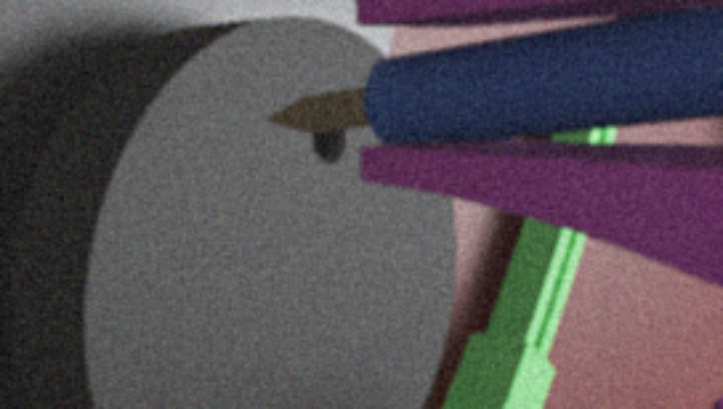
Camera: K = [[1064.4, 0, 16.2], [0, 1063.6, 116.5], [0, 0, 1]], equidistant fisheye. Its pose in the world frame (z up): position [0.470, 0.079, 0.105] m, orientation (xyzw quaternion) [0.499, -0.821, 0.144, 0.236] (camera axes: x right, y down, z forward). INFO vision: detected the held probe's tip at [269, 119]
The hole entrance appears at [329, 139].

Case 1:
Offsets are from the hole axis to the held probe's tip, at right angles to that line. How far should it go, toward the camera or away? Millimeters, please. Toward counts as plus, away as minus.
-20 mm

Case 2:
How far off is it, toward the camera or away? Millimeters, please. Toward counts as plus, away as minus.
+20 mm

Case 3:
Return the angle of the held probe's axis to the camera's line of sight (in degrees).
46°

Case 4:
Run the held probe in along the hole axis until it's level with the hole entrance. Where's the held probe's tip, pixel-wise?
[216, 119]

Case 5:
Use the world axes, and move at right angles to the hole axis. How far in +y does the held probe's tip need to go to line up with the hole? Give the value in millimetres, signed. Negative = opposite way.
-16

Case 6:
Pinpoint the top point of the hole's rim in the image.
[329, 120]

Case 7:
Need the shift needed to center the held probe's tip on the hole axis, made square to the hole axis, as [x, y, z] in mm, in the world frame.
[-11.4, -16.4, 0.0]

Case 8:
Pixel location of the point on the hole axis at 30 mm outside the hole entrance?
[532, 143]

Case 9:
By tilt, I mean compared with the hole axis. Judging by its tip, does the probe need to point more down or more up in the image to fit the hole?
up

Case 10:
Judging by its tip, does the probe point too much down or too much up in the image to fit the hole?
down

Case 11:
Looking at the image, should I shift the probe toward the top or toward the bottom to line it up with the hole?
Shift it toward the bottom of the image.

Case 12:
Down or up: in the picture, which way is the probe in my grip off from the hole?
up

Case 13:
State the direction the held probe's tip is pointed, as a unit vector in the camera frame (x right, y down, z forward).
[-0.53, 0.09, 0.84]

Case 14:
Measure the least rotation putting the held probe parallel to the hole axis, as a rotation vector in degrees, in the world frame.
[-2, -5, 0]

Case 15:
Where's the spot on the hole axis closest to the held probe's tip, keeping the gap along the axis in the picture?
[381, 140]

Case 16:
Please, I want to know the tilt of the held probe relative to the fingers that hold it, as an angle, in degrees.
11°

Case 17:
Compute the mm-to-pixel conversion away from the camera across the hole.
5.1

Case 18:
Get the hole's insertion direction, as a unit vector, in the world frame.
[0.00, 0.00, -1.00]

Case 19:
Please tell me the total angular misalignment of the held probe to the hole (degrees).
5°
